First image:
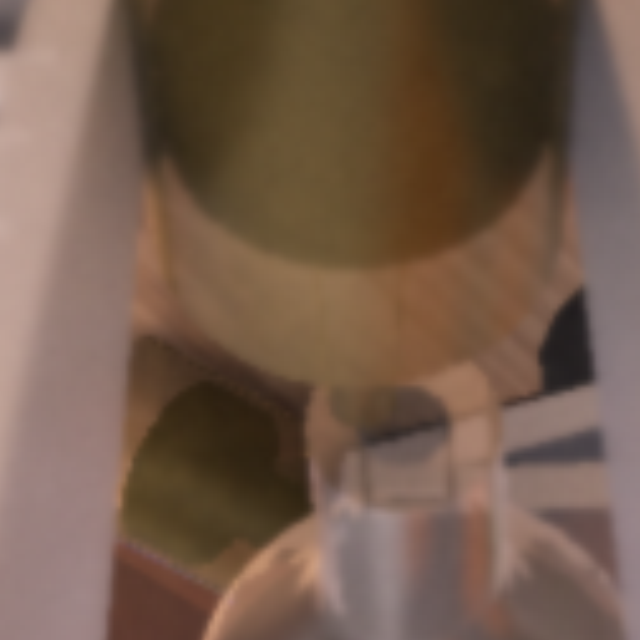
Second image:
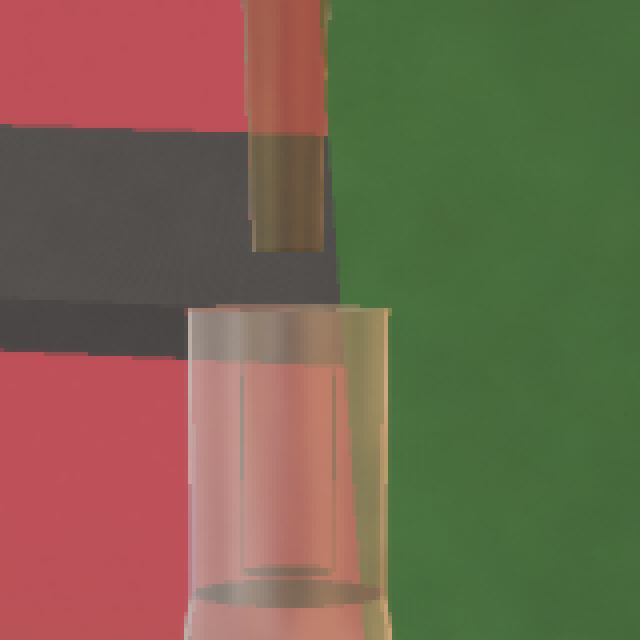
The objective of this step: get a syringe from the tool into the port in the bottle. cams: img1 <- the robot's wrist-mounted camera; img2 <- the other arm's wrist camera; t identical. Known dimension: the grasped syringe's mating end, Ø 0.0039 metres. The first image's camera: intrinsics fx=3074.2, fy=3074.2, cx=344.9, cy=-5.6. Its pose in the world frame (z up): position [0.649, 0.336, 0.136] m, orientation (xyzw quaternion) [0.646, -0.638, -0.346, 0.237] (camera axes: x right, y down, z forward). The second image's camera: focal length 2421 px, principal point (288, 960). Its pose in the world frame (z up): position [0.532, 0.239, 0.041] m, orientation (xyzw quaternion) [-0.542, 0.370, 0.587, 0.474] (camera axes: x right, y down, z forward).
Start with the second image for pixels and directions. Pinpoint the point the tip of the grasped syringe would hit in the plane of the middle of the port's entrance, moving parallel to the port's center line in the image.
(286, 307)
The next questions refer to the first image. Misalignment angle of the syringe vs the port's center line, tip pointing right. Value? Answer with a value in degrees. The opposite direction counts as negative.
-2
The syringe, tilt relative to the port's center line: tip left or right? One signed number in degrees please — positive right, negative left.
-2
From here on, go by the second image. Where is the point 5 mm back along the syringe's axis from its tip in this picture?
(286, 135)
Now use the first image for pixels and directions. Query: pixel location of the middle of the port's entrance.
(404, 425)
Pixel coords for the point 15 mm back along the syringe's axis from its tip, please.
(357, 209)
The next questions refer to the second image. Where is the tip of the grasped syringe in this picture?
(286, 251)
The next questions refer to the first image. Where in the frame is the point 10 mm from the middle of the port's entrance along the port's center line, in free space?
(396, 305)
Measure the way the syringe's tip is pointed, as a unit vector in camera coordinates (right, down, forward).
[0.01, 0.63, 0.78]
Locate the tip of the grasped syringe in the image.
(361, 399)
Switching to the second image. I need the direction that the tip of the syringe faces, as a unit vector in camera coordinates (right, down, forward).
[0.00, 0.95, 0.32]
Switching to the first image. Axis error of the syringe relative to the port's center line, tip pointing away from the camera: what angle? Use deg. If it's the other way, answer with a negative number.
0
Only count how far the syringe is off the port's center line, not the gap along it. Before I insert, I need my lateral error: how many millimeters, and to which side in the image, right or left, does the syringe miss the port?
1.9 mm, left
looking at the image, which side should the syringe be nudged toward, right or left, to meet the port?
right
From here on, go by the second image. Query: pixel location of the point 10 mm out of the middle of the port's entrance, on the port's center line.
(287, 74)
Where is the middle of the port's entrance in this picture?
(287, 309)
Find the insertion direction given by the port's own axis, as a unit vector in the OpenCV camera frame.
[0.00, 0.96, 0.29]
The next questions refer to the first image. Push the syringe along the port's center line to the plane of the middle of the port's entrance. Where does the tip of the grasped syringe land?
(363, 427)
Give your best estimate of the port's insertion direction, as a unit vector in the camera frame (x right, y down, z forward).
[0.05, 0.63, 0.77]
